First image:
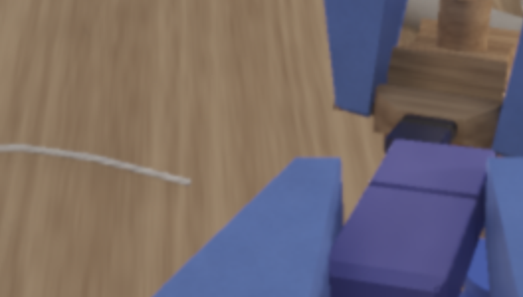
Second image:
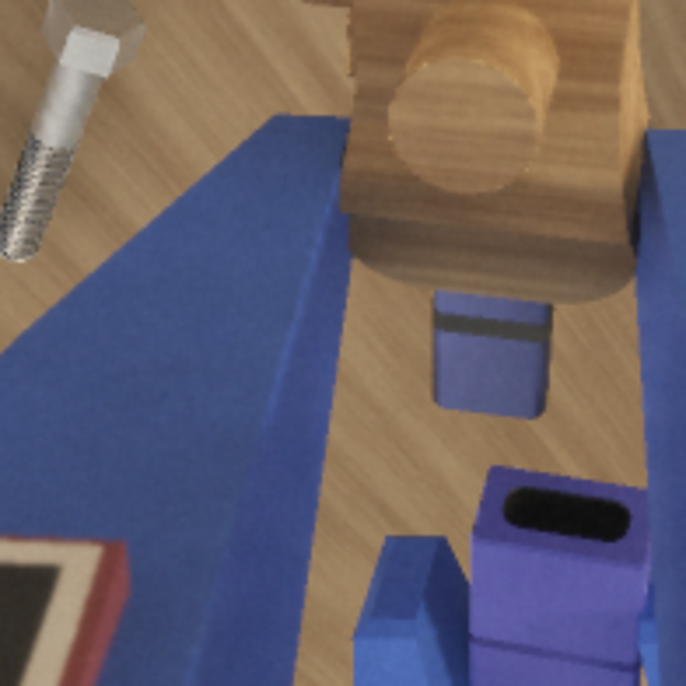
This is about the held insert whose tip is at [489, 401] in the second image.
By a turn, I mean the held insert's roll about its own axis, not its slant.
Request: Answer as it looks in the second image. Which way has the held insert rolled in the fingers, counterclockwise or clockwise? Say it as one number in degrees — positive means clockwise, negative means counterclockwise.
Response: 7.6
